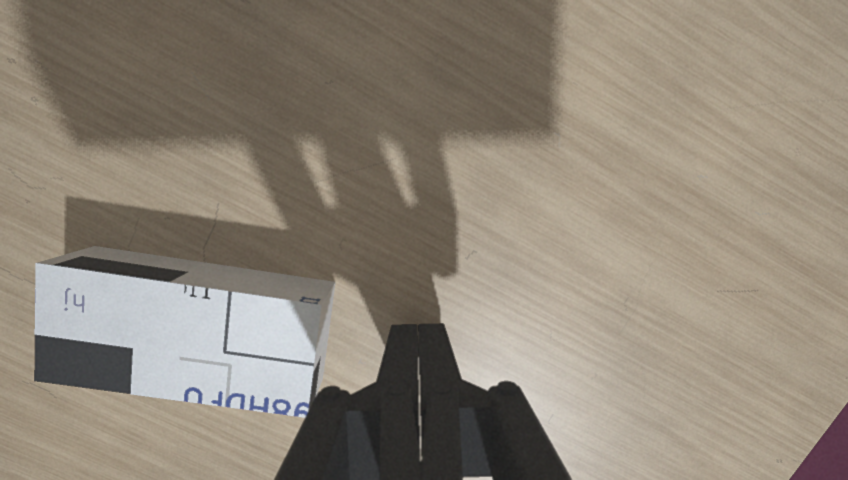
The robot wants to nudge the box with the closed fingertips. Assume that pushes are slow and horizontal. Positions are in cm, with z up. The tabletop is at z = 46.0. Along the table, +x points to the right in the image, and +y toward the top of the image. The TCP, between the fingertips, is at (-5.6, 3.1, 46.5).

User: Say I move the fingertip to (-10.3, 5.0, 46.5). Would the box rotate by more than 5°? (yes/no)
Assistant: yes

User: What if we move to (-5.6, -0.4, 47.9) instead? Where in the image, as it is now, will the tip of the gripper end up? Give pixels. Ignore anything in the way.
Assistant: (419, 469)

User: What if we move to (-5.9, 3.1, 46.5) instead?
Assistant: (410, 348)
